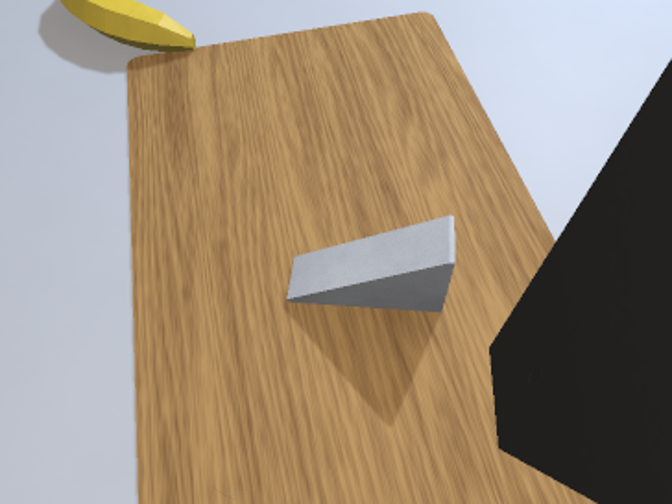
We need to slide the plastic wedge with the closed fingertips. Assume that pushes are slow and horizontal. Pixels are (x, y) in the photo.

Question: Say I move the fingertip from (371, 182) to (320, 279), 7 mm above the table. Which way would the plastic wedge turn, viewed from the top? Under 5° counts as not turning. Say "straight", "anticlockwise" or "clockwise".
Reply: anticlockwise
